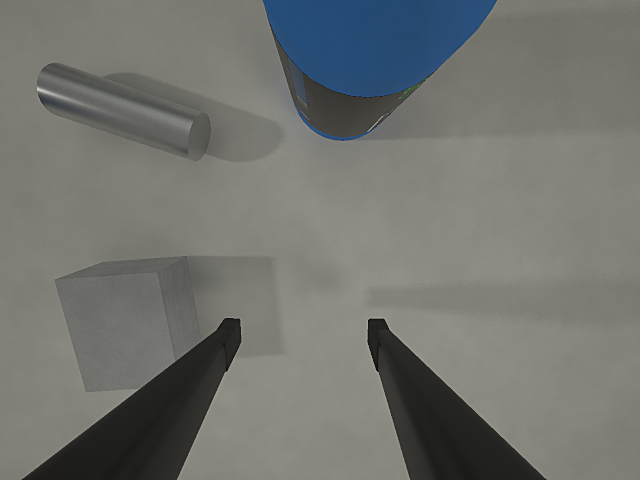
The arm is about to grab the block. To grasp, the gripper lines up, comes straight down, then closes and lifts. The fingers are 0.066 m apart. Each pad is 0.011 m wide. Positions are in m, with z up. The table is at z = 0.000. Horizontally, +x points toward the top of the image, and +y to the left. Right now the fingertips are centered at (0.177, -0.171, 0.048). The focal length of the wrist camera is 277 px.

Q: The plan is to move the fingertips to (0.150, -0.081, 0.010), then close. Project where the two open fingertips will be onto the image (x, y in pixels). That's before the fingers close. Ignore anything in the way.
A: (124, 339) and (223, 339)

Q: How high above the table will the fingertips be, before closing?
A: 0.010 m

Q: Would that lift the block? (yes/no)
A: no
